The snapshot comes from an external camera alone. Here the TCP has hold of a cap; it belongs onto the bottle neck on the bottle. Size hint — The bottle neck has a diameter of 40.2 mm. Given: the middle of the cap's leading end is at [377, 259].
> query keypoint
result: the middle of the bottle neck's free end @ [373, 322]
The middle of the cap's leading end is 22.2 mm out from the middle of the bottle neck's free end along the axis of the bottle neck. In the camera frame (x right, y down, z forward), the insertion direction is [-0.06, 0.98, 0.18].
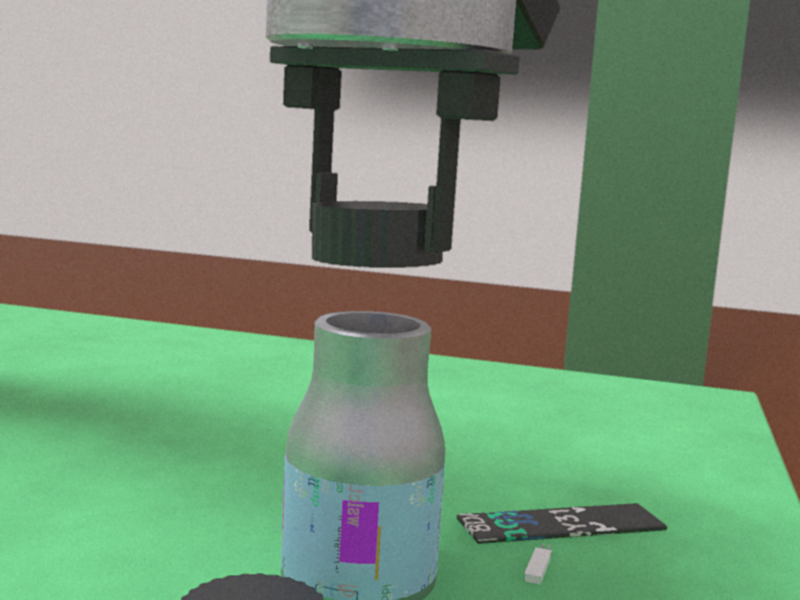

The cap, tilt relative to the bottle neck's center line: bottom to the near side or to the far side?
Near side

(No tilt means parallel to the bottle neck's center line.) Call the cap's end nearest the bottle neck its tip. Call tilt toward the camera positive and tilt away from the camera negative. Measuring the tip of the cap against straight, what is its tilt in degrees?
+2°

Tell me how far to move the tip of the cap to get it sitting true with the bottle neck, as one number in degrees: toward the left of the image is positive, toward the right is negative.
2°

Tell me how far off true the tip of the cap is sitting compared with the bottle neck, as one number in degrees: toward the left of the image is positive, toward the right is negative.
-2°

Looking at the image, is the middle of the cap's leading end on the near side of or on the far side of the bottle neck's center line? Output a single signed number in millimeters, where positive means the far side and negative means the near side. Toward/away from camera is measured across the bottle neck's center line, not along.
-0.1

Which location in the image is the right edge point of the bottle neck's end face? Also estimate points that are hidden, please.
[428, 325]

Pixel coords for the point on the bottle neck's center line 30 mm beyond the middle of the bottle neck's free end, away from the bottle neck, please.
[378, 236]

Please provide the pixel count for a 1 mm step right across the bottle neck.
2.9

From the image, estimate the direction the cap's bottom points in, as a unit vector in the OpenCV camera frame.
[-0.03, 0.99, 0.16]

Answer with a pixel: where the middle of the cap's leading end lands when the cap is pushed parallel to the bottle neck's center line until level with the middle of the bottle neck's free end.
[373, 322]

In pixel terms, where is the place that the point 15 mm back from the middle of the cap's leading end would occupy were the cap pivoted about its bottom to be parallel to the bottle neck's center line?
[379, 216]

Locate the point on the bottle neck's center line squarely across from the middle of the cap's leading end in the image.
[376, 259]

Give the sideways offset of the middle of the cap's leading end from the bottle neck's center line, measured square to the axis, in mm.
0.2 mm
